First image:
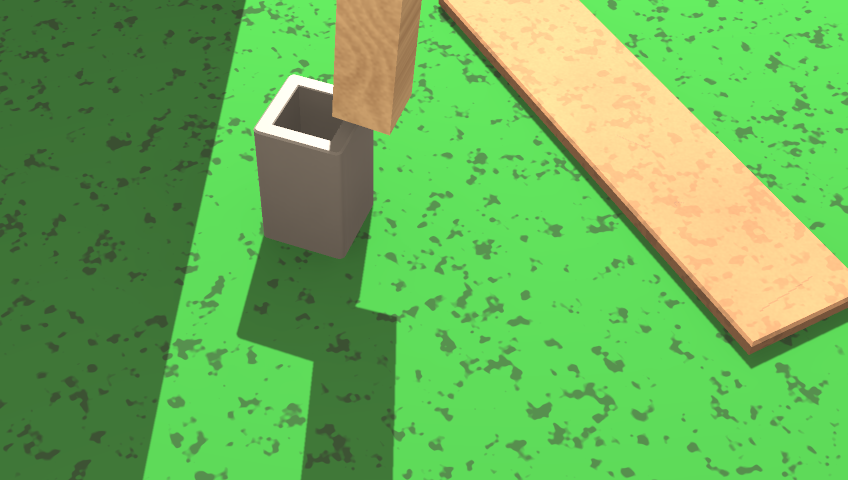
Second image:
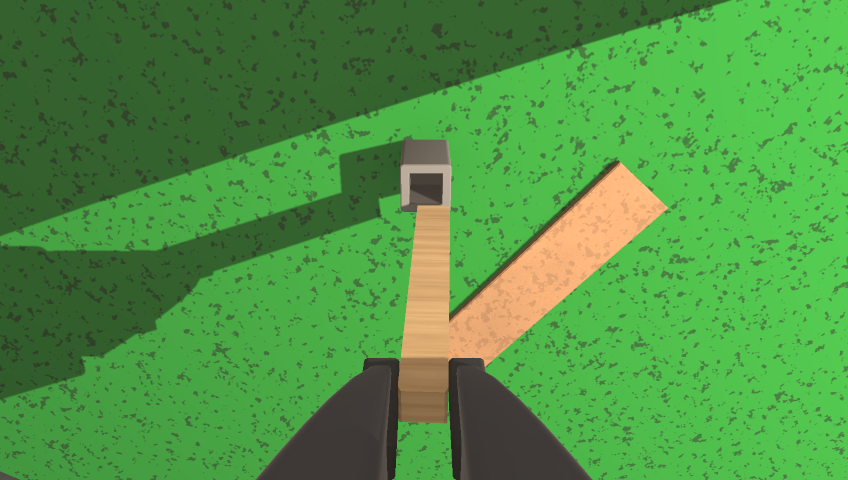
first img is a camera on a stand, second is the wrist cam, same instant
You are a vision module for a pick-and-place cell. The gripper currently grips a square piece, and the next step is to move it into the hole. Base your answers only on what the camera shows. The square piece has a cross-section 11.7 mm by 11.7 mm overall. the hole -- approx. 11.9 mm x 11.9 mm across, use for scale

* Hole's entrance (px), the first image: (314, 112)
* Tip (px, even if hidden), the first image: (372, 108)
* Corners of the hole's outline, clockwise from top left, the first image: (298, 85), (354, 100), (331, 140), (273, 124)
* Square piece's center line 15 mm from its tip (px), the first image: (376, 50)
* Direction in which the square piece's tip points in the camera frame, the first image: [-0.08, 0.61, 0.79]
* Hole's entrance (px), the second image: (425, 189)
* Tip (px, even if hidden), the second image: (433, 218)
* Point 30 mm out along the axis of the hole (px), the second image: (425, 224)
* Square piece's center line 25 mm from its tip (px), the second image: (431, 255)
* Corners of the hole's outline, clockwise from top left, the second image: (408, 173), (442, 173), (442, 204), (409, 204)
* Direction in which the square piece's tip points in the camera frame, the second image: [0.04, -0.51, 0.86]
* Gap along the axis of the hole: 2 mm
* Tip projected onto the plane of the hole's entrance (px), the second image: (433, 216)
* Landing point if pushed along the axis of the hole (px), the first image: (372, 116)
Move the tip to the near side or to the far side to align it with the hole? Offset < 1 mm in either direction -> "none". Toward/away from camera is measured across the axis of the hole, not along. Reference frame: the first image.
Far side
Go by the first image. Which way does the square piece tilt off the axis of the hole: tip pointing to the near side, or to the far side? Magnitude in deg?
Far side, 4°
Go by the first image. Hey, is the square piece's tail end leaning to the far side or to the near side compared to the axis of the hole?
Near side
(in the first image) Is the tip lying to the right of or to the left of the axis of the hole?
Right
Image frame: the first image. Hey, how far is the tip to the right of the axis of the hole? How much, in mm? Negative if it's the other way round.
11
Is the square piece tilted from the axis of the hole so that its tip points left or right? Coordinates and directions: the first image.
Left
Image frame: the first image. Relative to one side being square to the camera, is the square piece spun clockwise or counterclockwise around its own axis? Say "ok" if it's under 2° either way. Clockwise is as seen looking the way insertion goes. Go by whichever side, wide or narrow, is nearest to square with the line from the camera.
Clockwise
